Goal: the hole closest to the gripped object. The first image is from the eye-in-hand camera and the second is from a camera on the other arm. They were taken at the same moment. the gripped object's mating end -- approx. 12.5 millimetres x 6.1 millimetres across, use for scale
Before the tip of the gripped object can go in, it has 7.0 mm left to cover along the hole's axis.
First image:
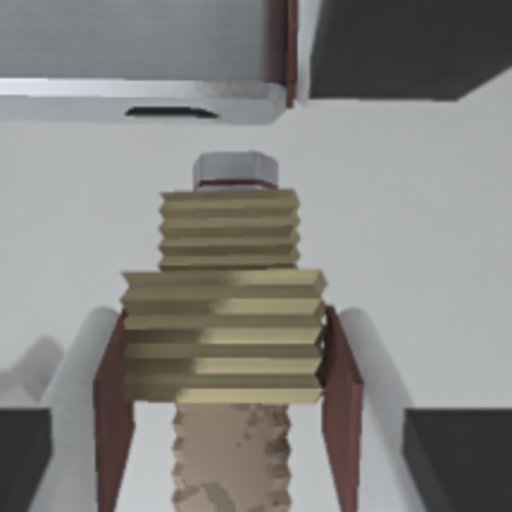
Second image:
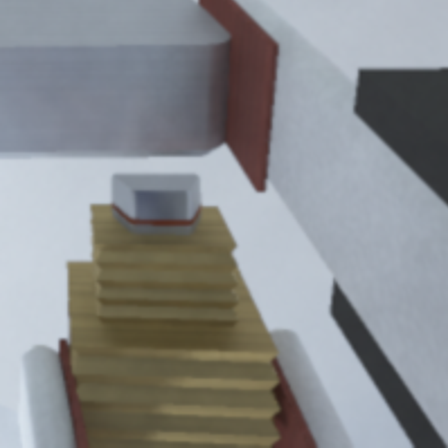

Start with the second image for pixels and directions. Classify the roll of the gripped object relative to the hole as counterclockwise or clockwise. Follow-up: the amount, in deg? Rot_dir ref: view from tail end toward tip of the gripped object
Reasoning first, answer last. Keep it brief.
Across its tip, its midline runs from [115, 181] to [200, 182]
Matched to the hole, that would run from [116, 183] to [199, 180]
So it's rolled about 6° counterclockwise
=> counterclockwise, 6°
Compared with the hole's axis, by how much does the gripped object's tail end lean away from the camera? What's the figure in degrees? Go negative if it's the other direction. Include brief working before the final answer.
Tip at [157, 181]
30 mm back along its center line: [163, 387]
If it were straight, that would be at [151, 371]
The difference has a component of 16.4 px closer to the camera
At about 5.29 px/mm, that's 16.4 / 5.29 = 3.1 mm
Its tail end leans asin(3.1 / 30) = 6° that way, so its tip points farther from the camera
=> -6
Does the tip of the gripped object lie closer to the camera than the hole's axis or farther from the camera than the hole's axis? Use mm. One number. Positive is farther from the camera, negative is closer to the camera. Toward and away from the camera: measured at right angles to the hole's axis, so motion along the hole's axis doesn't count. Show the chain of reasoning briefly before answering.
The second image: tip at [157, 181], hole at [84, 121]
The first image: tip at [232, 156], hole at [170, 112]
Let g be the gap along the axis, d the offset away from the second image's camera, and s the offset to the right in the second image
s ≈ 10.4 mm
In the second image it looks 7.6 mm out along the axis: 0.91 g - 0.42 d + 0.02 s = 7.6
In the first image it looks 5.9 mm out along the axis: 0.98 g + 0.17 d - 0.06 s = 5.9
Solving: g = 7.1 mm, d = -2.3 mm
=> -2.3
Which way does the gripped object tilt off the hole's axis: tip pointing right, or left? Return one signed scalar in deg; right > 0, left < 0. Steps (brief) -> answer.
Tip at [157, 181]
30 mm back along its center line: [163, 387]
If it were straight, that would be at [151, 371]
The difference has a component of 10.8 px right
At about 7.27 px/mm, that's 10.8 / 7.27 = 1.5 mm
Its tail end leans asin(1.5 / 30) = 3° that way, so its tip points left
=> -3
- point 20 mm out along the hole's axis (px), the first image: [166, 246]
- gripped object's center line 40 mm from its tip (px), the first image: [231, 444]
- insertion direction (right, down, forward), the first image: [0.02, -1.00, 0.03]
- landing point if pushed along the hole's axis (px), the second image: [159, 134]
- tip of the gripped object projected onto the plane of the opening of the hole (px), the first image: [233, 107]
